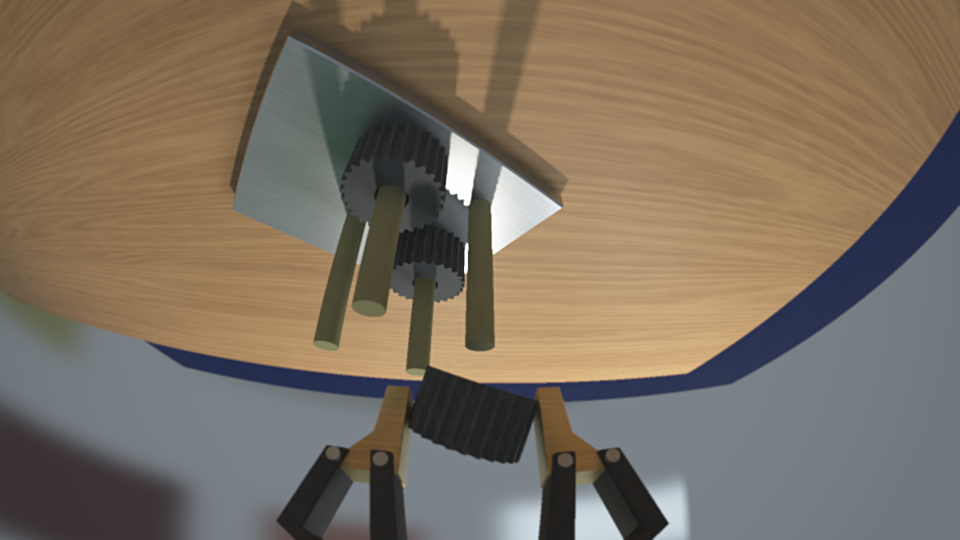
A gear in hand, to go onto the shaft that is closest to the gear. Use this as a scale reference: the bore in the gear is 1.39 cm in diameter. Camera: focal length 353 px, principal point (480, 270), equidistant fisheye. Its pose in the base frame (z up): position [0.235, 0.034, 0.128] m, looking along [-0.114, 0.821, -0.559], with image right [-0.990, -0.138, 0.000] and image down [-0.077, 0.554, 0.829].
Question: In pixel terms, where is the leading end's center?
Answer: (483, 384)

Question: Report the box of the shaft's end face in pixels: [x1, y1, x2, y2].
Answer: [465, 340, 494, 351]

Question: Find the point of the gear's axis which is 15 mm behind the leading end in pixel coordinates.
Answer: (469, 423)

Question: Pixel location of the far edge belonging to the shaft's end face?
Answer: (480, 351)

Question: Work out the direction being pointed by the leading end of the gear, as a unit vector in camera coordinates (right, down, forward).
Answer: [0.32, -0.90, 0.30]

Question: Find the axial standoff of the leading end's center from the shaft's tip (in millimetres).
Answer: 14.4

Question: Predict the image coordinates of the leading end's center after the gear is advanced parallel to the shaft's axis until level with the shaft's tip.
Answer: (483, 347)

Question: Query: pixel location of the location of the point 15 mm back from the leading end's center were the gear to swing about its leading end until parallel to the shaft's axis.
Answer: (483, 425)

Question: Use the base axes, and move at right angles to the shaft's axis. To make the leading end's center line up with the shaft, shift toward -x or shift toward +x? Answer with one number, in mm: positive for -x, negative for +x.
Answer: -1.2

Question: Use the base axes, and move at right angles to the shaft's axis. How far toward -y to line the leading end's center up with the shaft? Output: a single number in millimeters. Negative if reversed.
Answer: 0.7

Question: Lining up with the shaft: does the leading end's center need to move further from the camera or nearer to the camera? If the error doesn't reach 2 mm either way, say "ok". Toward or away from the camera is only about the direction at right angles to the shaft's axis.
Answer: ok

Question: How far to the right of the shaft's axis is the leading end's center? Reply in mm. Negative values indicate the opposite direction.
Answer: 1.1

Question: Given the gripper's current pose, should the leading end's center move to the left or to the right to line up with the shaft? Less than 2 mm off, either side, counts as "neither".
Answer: neither

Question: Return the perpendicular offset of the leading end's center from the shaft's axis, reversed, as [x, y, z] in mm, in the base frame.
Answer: [1.2, -0.7, 0.0]

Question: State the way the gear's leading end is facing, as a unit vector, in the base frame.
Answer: [-0.28, -0.29, -0.91]

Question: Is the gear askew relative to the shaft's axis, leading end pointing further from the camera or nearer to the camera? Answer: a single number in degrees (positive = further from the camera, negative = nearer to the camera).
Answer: -15.3

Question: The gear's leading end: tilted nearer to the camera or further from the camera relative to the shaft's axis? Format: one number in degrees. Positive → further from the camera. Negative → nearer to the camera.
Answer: -15.3

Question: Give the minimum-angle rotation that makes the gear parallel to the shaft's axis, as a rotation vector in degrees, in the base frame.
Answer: [17, -17, 0]
